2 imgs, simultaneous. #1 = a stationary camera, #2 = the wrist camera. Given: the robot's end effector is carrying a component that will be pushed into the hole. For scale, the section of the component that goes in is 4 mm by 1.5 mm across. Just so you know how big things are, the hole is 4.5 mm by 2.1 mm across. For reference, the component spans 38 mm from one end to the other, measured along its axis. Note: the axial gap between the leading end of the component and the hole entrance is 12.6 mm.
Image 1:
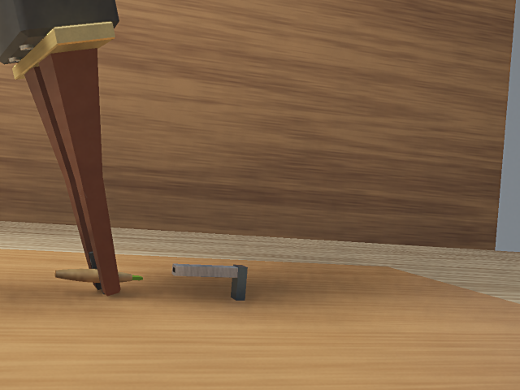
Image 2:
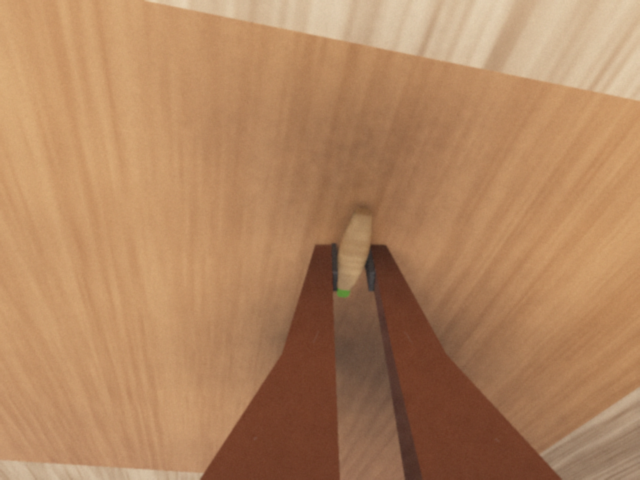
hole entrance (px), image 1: (173,269)
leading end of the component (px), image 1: (142,278)
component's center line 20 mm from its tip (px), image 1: (97,275)
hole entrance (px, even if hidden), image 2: (317,329)
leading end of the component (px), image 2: (342,296)
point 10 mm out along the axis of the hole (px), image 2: (321,311)
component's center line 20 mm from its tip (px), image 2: (352,255)
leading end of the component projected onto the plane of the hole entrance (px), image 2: (336,318)
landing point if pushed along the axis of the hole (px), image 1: (169,278)
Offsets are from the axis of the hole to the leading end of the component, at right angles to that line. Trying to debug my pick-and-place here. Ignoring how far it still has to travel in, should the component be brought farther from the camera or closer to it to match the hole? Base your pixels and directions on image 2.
Closer
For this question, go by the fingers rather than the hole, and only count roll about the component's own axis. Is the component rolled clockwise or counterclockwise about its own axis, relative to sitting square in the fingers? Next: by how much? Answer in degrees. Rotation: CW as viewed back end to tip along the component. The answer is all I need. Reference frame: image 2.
3 deg clockwise
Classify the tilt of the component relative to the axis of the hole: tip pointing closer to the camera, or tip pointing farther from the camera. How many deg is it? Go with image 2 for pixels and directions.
2 deg farther
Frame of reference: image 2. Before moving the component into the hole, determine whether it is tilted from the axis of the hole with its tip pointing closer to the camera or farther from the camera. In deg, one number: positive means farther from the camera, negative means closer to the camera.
2
